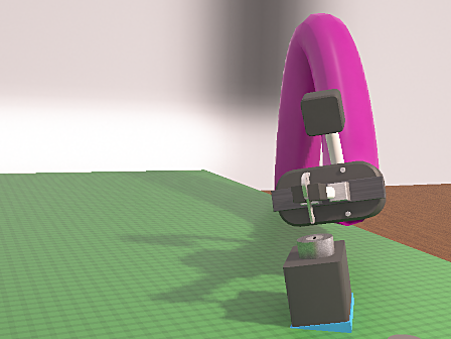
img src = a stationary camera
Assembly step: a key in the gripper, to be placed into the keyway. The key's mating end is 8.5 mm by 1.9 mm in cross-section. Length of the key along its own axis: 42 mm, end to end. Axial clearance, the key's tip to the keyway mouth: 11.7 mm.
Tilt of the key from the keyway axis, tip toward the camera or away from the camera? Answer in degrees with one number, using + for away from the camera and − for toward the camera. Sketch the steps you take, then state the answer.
If it were straight, the key would be seen about 79° from end-on
It's seen about 65° from end-on
Its back end leans 79 - 65 = 14° toward the camera, so its tip points away from the camera
So: 14
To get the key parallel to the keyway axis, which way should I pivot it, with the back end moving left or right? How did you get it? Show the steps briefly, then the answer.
Tip at (313, 222)
30 mm back along its center line: (306, 189)
If it were straight, that would be at (307, 186)
The difference has a component of 1.6 px left
At about 1.26 px/mm, that's 1.6 / 1.26 = 1.3 mm
Its back end leans asin(1.3 / 30) = 2° that way, so its tip points right
So: right
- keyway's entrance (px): (314, 237)
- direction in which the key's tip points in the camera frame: [0.17, 0.87, 0.46]
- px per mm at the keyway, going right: 1.2
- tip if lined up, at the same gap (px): (312, 223)
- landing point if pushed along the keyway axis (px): (315, 236)
